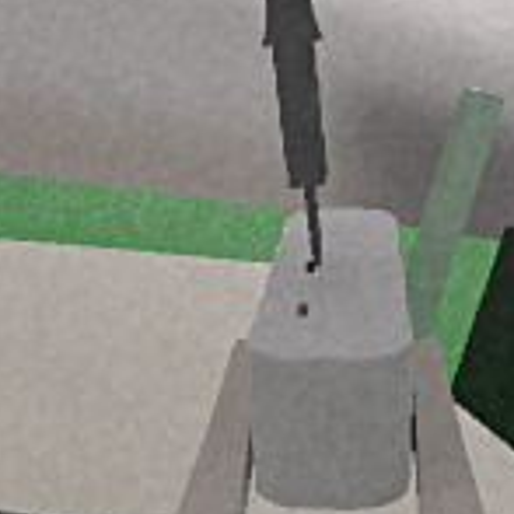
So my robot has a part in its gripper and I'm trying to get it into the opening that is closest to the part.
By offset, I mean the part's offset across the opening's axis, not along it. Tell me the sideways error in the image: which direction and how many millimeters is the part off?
Right, 1.4 mm
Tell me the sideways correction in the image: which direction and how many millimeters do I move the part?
Left, 1.4 mm
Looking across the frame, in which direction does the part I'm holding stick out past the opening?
To the right.
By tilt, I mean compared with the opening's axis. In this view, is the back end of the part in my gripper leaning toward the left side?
Yes
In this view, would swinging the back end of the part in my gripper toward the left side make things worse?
Yes
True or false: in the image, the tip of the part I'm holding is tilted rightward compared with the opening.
True
